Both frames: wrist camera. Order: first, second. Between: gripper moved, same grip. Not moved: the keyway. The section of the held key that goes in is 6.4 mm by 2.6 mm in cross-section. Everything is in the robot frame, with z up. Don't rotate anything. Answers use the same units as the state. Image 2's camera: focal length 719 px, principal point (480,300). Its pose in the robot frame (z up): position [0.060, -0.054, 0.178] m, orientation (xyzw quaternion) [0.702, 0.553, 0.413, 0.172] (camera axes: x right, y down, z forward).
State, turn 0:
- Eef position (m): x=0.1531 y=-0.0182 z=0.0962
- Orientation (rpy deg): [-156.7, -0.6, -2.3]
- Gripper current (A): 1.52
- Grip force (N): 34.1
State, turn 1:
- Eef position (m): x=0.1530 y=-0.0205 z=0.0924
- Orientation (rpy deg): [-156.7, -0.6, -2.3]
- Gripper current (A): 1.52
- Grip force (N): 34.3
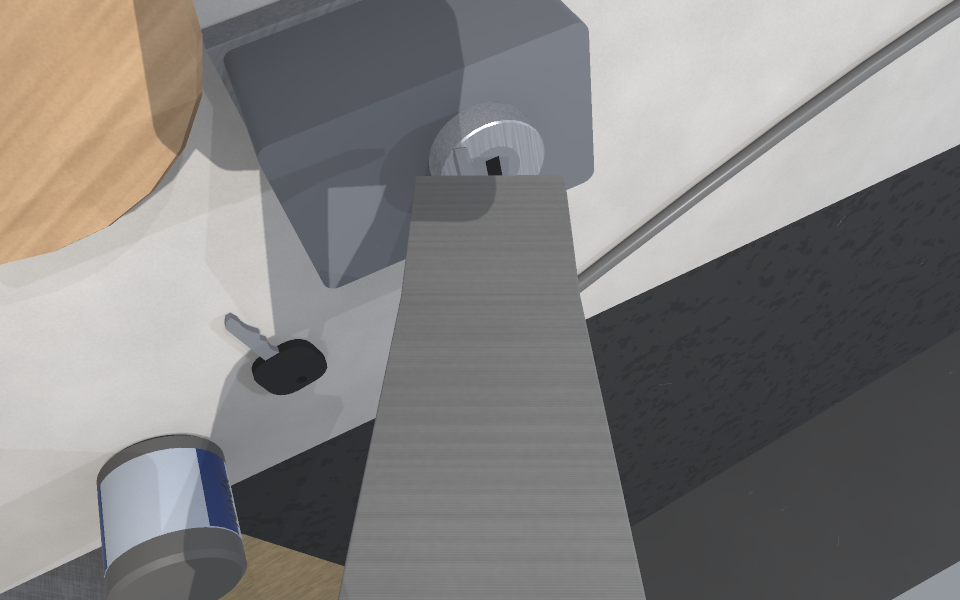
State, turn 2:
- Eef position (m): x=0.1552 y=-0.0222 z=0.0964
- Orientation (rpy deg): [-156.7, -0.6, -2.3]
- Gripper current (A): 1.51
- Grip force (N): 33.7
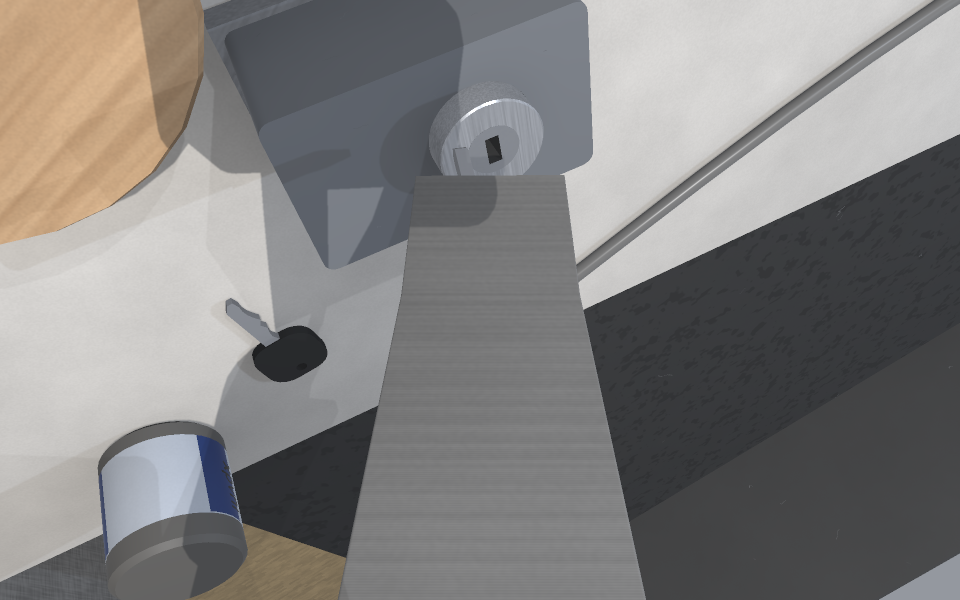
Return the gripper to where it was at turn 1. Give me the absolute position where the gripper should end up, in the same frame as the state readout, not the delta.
x=0.1530 y=-0.0205 z=0.0924
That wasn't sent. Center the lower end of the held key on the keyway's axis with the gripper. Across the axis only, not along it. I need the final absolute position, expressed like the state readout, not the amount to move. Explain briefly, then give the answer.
Now at x=0.1552 y=-0.0222 z=0.0964
Move by x=0.0069 y=0.0098 z=0.0000
x: 0.1552 + 0.0069 = 0.1621
y: -0.0222 + 0.0098 = -0.0124
z: 0.0964 + 0.0000 = 0.0964
So: x=0.1621 y=-0.0124 z=0.0964
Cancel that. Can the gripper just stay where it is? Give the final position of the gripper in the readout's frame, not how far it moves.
x=0.1552 y=-0.0222 z=0.0964
